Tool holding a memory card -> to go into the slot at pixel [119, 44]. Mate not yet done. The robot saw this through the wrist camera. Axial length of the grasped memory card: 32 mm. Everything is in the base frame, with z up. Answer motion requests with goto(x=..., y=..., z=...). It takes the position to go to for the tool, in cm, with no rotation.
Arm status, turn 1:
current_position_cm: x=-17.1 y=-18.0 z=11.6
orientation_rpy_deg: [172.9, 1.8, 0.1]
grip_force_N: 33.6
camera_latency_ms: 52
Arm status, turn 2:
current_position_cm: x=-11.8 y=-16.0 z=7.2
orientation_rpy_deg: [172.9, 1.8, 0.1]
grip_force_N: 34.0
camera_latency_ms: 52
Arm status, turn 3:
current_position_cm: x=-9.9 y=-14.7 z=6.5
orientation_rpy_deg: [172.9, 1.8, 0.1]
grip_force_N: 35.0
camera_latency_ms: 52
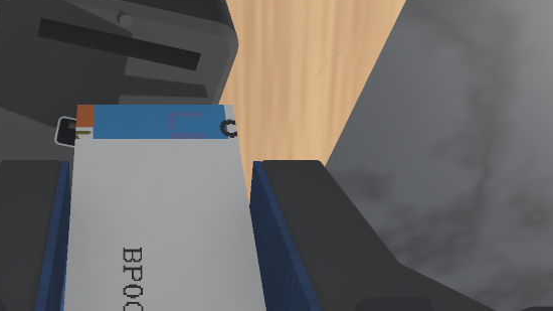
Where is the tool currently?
x=-9.9 y=-14.7 z=6.5
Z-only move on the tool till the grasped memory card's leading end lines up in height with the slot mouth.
goto(x=-9.9, y=-14.7, z=6.2)
